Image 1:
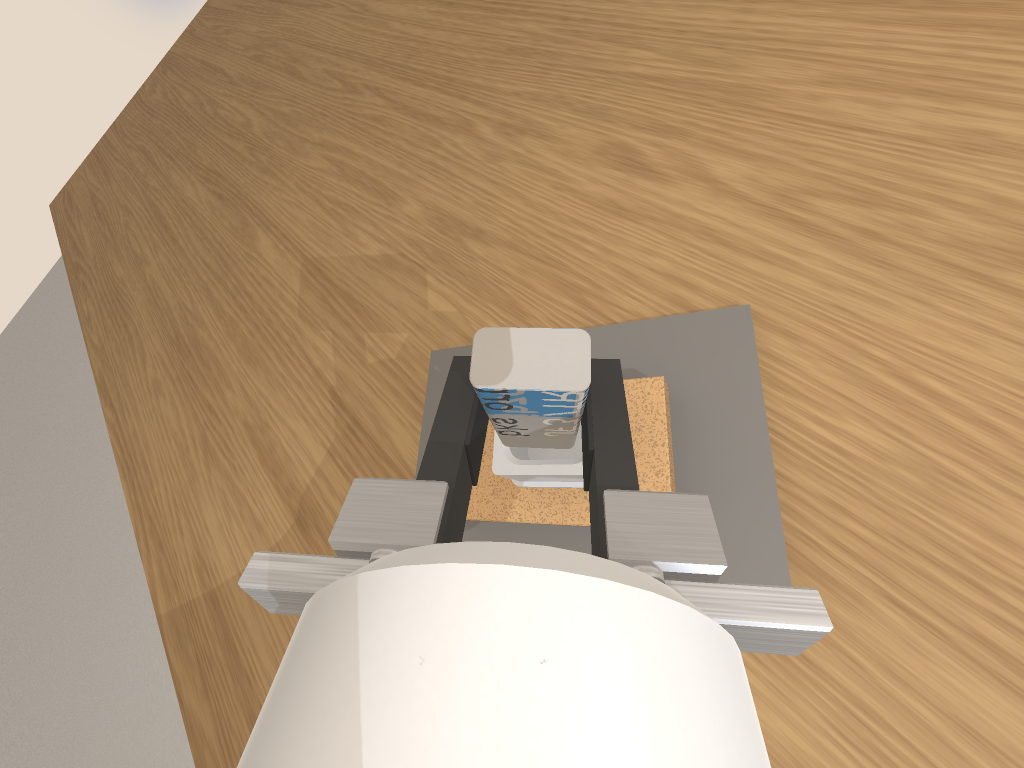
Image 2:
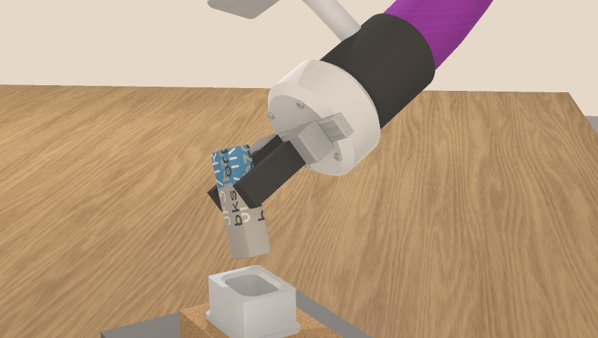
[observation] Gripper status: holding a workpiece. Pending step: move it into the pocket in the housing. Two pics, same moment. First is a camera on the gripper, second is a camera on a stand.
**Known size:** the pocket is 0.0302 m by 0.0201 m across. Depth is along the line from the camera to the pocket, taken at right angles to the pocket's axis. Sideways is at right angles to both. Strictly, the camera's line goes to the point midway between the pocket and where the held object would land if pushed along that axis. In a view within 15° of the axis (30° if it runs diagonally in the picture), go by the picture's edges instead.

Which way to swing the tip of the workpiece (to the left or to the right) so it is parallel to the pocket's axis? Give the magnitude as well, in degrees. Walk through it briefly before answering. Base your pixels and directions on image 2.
Tip at (251,255)
50 mm back along its center line: (231,161)
If it were straight, that would be at (249,162)
The difference has a component of 17.4 px to the left
At about 1.97 px/mm, that's 17.4 / 1.97 = 8.8 mm
Its tail end leans asin(8.8 / 50) = 10° that way, so its tip points to the right
Answer: Left, 10°

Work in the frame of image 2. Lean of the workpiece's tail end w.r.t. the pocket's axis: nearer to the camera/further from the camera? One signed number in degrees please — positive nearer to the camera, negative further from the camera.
-18

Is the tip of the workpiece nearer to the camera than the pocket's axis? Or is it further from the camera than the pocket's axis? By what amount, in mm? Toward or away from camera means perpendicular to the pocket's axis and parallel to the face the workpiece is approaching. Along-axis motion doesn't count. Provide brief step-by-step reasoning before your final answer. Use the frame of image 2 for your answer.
Image 2: tip at (251,255), pocket at (251,282)
Image 1: tip at (538,427), pocket at (546,430)
Let g be the gap along the axis, d the offset away from image 2's camera, and s the offset to the right in image 2
s ≈ 0.8 mm
In image 2 it looks 13.7 mm out along the axis: 0.92 g + 0.38 d = 13.7
In image 1 it looks 2.7 mm out along the axis: 0.41 g - 0.91 d - 0.06 s = 2.7
Solving: g = 13.6 mm, d = 3.1 mm
Answer: Further, 3.1 mm
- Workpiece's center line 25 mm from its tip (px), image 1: (535,404)
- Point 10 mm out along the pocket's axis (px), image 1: (535,423)
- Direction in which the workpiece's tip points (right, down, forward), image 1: [0.08, 0.35, 0.93]
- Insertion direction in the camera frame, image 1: [0.42, 0.32, 0.85]
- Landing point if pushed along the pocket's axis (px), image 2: (252,280)
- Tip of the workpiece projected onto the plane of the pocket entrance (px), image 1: (552,436)
